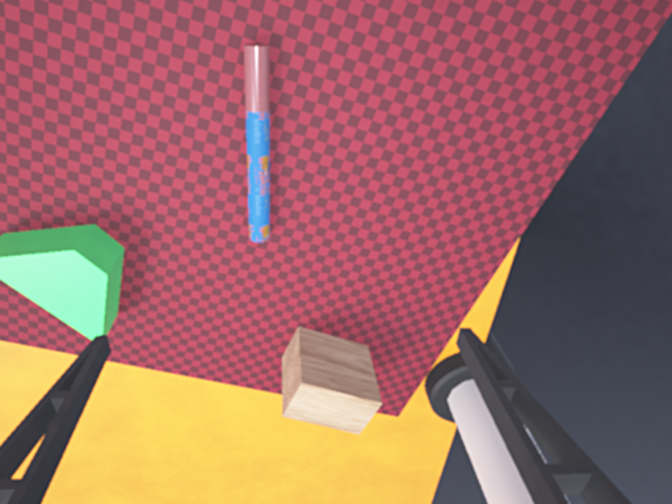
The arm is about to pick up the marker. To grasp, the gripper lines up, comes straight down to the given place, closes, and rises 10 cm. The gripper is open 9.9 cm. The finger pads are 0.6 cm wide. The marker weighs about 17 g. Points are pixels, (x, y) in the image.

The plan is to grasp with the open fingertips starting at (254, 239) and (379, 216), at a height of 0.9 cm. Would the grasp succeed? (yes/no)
no
